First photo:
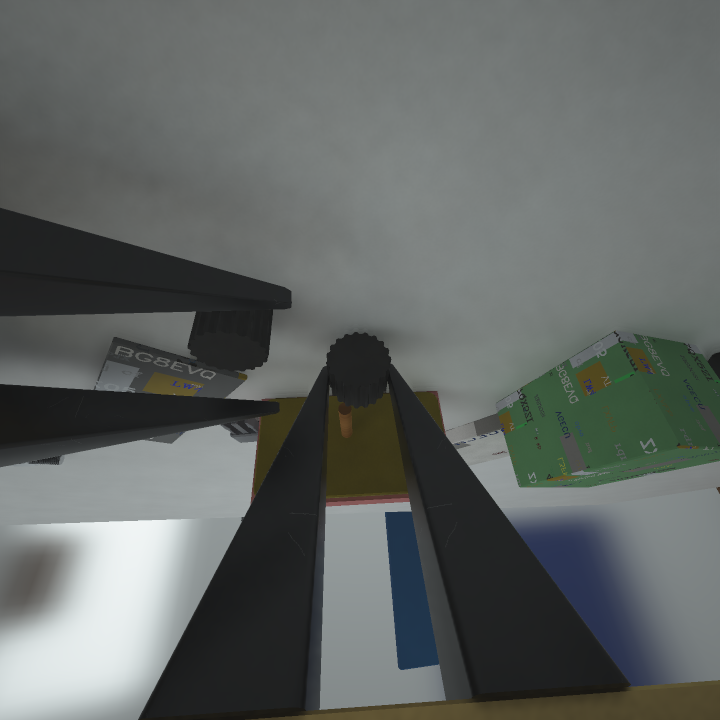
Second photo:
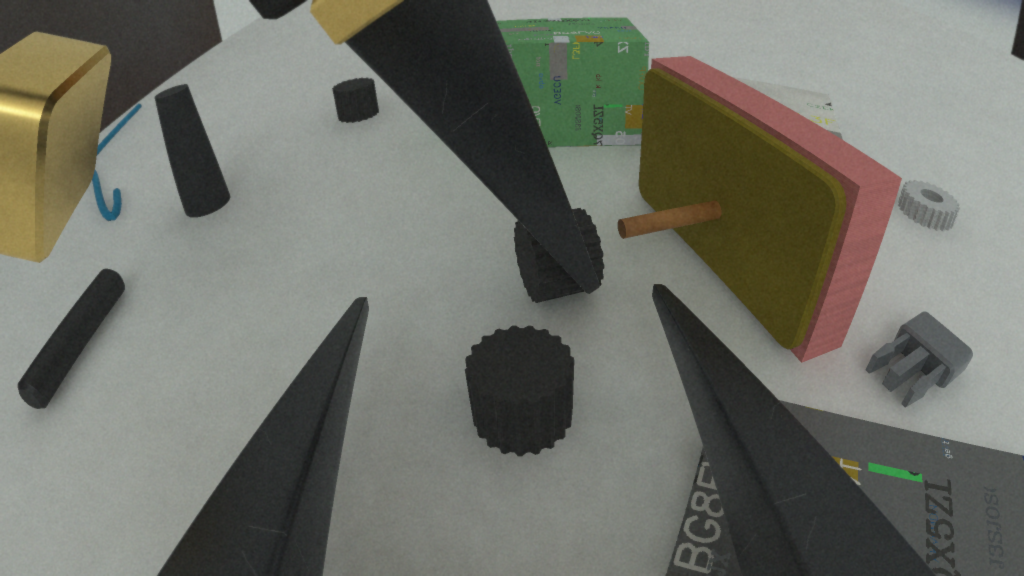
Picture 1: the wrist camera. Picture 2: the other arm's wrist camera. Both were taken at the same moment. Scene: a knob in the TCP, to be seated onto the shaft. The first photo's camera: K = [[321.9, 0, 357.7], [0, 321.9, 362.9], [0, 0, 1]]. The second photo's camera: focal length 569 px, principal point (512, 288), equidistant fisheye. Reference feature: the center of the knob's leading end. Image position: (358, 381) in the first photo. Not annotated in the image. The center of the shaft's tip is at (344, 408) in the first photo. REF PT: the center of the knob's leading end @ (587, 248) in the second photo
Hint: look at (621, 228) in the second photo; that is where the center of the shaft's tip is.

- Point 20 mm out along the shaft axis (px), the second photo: (554, 243)
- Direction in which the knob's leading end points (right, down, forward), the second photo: [0.96, -0.22, 0.19]
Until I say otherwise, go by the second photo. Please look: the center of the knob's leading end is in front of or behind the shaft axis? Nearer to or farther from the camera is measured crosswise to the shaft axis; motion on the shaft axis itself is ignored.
Behind
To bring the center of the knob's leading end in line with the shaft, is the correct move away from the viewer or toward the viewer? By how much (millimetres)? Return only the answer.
10 mm toward
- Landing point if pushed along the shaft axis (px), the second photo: (610, 243)
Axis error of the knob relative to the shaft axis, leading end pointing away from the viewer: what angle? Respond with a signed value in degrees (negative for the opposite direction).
0.0
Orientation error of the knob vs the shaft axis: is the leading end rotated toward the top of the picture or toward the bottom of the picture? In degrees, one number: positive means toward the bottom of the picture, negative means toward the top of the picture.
0.0
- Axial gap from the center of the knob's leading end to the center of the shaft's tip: 8 mm
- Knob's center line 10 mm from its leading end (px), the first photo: (358, 370)
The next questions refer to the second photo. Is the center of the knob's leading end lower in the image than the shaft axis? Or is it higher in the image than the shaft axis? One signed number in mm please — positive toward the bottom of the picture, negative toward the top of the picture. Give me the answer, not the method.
3
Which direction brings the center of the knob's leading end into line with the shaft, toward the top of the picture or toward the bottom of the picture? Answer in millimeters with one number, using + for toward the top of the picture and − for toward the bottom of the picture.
3
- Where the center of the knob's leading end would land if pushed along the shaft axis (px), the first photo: (358, 389)
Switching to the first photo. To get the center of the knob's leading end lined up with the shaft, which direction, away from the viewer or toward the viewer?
Toward
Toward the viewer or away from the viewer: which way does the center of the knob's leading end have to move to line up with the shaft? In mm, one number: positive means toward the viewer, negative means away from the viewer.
9
